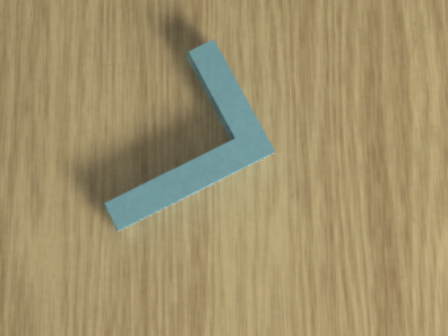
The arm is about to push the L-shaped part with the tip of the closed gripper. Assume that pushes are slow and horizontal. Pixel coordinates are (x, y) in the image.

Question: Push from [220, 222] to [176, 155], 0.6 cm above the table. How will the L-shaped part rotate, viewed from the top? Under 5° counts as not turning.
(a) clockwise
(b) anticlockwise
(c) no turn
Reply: a

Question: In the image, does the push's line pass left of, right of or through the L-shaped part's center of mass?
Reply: Left of it

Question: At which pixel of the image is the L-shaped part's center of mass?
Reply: [201, 146]

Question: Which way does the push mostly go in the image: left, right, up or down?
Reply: up
